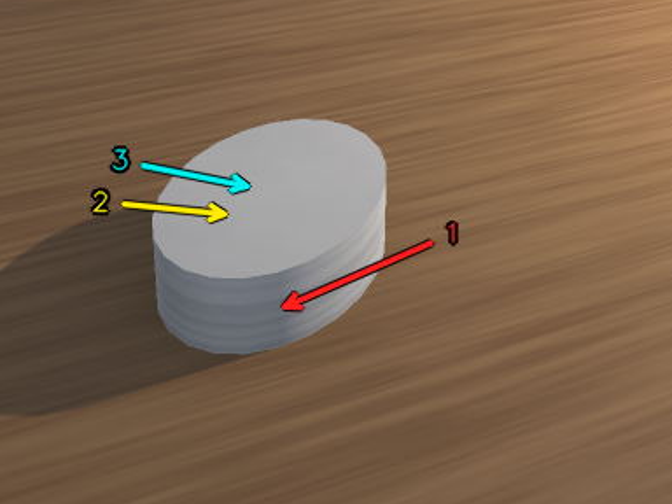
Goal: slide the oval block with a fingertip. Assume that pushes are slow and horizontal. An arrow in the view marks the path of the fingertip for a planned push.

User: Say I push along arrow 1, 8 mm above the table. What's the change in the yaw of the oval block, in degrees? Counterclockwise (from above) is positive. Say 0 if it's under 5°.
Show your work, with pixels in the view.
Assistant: The push goes from (430, 243) to (285, 306).
In the view, it goes mostly left.
The center of mass is at (274, 225). Projected to the push's height, it's at (275, 239).
The push's line passes below the center of mass.
Pushing left, below the center of mass, turns it clockwise.
Answer: -20
